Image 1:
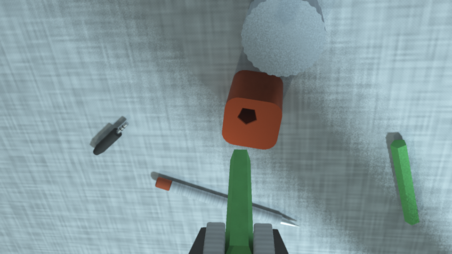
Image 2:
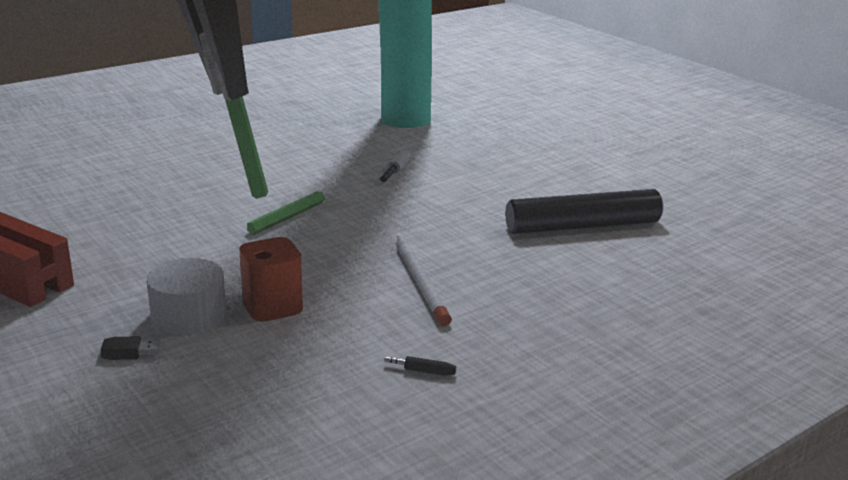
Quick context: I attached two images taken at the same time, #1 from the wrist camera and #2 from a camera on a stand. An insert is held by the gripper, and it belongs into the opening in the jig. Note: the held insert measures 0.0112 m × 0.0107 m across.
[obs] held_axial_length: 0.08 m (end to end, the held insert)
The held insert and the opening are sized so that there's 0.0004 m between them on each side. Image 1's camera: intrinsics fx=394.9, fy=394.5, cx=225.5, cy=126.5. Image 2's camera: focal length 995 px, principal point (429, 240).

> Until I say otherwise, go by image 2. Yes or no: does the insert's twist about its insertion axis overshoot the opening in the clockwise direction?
No

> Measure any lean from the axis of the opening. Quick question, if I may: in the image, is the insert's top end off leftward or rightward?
It is off 11° leftward.

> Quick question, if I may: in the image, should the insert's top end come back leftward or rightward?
It should come back 11° rightward.

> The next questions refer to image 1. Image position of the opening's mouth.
(247, 116)

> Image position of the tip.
(240, 157)

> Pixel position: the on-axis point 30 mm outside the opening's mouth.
(242, 142)

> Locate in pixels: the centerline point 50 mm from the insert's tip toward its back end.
(239, 208)

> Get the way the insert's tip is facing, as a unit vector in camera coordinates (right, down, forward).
[0.04, -0.38, 0.92]

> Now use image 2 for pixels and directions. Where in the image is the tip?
(260, 194)

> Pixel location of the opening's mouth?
(263, 254)

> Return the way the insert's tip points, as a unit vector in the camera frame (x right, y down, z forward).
[0.17, 0.87, 0.46]

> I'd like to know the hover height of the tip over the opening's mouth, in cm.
4.46 cm

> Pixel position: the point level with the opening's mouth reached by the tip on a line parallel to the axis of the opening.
(263, 254)

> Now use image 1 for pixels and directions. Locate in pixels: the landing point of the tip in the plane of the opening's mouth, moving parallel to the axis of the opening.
(247, 116)

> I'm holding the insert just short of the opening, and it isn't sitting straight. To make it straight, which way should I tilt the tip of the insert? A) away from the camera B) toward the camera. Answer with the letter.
B
